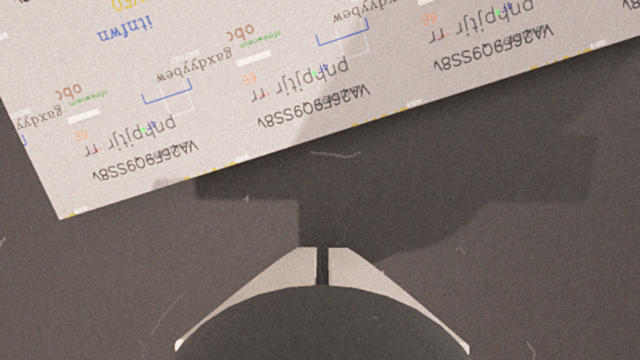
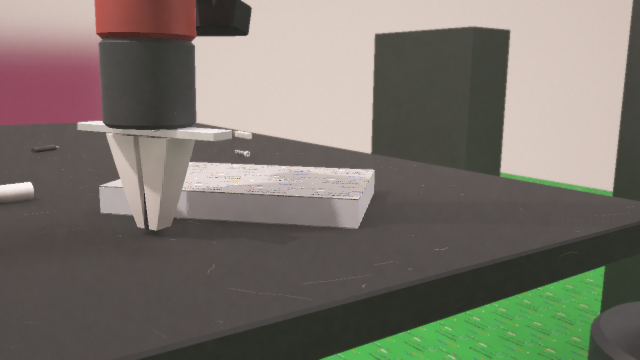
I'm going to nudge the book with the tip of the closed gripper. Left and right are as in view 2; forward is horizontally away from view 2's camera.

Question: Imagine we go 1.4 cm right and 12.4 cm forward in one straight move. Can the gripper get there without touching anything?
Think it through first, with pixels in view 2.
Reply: Path of the gripper's tip: (154, 227) to (206, 193)
Height above the table: 0.4 cm to 0.4 cm
After 3.4 cm, a finger hits the book at (164, 189).
Answer: No.
